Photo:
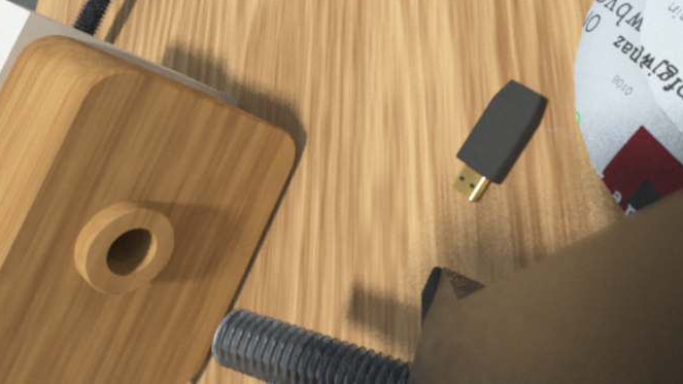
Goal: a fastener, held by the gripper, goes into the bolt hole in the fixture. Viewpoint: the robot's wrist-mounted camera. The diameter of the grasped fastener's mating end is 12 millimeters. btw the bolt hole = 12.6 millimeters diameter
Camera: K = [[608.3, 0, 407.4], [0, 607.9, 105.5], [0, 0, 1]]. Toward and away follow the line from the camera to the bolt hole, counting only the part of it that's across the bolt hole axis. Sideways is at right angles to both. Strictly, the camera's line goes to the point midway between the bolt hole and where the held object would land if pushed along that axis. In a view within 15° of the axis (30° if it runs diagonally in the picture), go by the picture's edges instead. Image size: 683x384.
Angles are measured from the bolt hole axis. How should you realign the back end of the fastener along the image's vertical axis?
Tilt it down
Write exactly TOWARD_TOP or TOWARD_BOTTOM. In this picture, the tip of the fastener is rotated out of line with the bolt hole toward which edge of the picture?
TOWARD_BOTTOM
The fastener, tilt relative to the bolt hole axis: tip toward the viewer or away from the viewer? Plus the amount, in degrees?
toward, 8 degrees
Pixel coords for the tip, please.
(230, 335)
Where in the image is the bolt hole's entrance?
(132, 252)
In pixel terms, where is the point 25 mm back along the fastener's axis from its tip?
(336, 372)
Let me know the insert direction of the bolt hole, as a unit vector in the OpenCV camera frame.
[-0.74, -0.27, 0.62]
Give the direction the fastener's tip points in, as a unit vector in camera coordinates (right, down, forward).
[-0.92, -0.14, 0.37]
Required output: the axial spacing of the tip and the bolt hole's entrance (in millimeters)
42 mm
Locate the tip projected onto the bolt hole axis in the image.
(226, 337)
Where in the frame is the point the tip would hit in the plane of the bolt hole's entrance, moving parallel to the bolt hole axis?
(135, 250)
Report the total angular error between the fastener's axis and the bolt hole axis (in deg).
19 degrees
